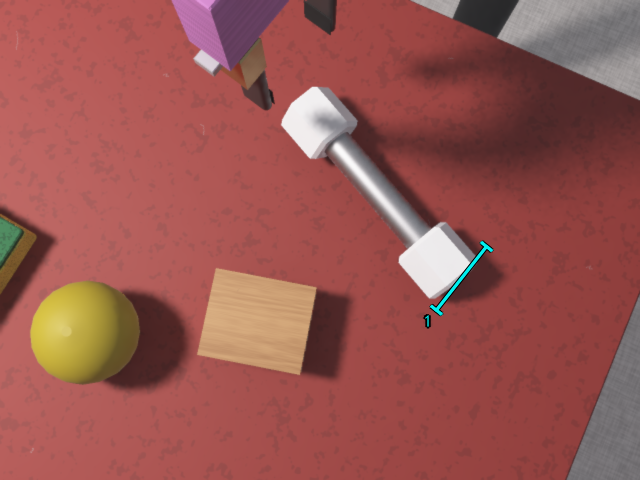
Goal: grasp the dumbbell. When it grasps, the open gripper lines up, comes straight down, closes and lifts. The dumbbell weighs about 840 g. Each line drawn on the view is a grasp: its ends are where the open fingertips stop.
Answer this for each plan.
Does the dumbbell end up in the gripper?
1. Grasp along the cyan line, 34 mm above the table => No.
